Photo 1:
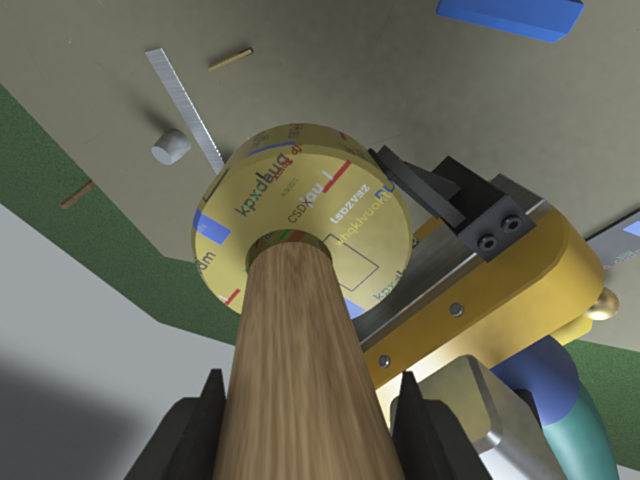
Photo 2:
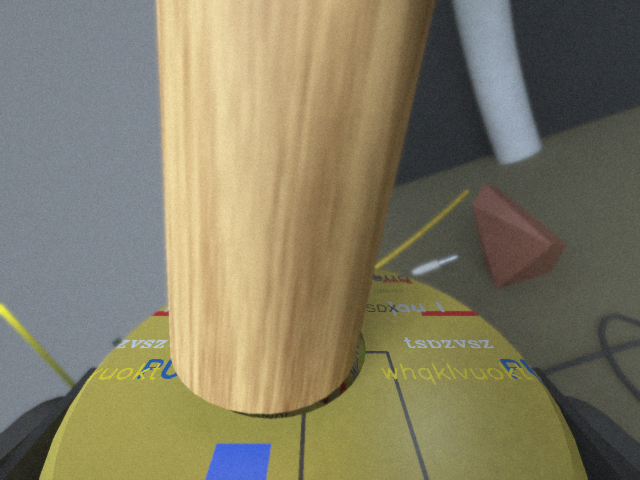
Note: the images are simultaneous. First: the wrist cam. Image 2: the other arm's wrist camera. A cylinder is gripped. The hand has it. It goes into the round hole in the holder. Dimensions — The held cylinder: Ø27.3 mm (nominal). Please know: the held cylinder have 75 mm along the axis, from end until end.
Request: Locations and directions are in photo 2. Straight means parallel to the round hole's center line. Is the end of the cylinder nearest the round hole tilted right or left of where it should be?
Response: left
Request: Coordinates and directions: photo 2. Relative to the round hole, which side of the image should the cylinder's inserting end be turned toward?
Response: Right
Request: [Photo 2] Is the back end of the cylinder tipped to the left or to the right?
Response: right
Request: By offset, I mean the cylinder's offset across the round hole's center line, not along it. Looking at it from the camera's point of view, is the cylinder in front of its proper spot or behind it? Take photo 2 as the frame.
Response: front
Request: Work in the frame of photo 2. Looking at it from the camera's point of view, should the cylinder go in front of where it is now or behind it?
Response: behind
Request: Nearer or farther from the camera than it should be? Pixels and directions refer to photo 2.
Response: nearer
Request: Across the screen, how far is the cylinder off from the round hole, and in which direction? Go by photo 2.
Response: 2.2 mm to the left
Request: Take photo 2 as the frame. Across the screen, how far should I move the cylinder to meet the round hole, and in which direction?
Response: 2.2 mm to the right
